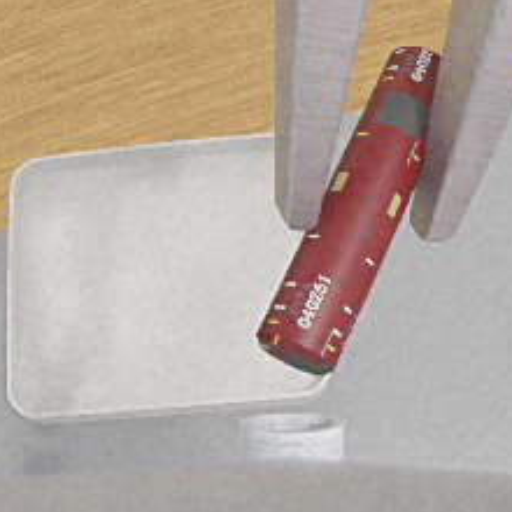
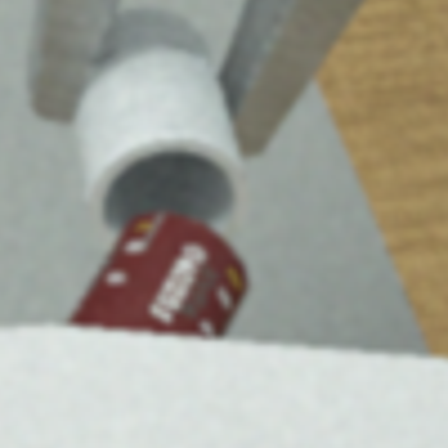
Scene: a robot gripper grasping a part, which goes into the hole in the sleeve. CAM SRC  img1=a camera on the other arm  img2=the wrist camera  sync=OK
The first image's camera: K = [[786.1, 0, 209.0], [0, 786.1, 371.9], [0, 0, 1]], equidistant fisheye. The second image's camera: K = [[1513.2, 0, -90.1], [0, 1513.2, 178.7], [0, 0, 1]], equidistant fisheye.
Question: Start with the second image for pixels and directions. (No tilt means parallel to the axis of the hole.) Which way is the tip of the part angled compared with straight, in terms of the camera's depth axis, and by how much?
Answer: Toward the camera, 6°
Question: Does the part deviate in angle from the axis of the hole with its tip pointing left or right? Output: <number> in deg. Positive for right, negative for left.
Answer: 32
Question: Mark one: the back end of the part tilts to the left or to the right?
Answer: left
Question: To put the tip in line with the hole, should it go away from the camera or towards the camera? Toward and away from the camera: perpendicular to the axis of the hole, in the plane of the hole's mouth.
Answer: Away
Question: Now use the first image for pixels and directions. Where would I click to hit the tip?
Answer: (292, 359)
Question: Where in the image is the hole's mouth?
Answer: (291, 422)
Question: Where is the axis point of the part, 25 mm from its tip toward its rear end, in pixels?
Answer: (351, 231)
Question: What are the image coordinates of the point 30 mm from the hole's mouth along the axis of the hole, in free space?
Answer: (290, 242)
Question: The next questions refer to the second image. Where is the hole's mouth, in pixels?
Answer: (169, 205)
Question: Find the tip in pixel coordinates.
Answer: (187, 256)
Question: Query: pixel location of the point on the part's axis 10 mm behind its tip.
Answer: (147, 327)
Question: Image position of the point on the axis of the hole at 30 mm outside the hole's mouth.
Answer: (207, 399)
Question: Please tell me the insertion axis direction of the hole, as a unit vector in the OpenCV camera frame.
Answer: [0.01, -0.59, 0.81]
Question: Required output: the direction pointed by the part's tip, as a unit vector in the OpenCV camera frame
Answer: [0.49, -0.67, 0.55]
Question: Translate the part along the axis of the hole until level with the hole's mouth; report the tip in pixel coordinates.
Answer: (174, 192)
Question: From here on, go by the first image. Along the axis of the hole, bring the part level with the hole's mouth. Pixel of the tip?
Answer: (292, 424)
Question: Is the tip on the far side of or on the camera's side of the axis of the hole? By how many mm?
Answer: 1.8 mm to the camera's side
